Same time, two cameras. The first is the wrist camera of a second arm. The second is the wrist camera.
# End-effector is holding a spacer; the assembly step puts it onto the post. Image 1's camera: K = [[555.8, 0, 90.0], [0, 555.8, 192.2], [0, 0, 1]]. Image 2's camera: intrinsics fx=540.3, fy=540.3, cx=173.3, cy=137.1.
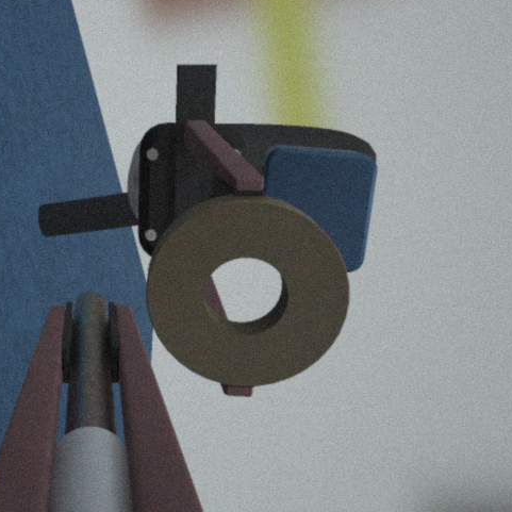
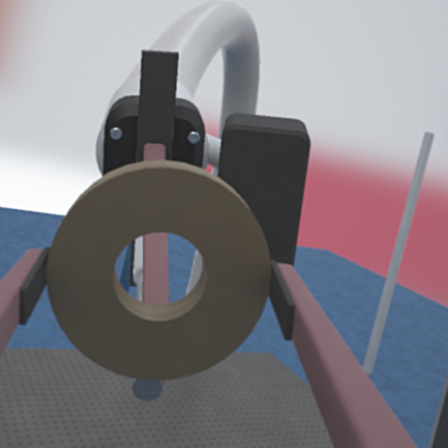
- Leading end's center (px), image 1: (245, 297)
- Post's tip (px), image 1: (90, 306)
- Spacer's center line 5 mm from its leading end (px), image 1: (242, 287)
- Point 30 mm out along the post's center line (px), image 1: (90, 257)
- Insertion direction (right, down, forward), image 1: [0.00, 0.20, -0.98]
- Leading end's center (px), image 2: (158, 263)
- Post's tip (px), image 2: (147, 388)
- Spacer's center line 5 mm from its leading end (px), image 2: (159, 274)
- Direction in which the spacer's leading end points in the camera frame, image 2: [-0.06, -0.15, 0.99]
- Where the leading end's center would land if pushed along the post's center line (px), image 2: (158, 255)
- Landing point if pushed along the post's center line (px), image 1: (250, 303)

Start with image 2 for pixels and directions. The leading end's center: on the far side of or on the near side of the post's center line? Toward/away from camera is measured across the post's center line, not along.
Near side

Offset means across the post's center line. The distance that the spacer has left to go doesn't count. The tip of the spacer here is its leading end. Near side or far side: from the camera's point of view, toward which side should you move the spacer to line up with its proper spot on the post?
Far side

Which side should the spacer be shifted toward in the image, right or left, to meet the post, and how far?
Left, 2.4 mm

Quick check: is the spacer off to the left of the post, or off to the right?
It's off to the right.

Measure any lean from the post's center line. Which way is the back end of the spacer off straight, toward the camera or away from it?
Toward the camera, by 7°.

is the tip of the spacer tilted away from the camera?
yes
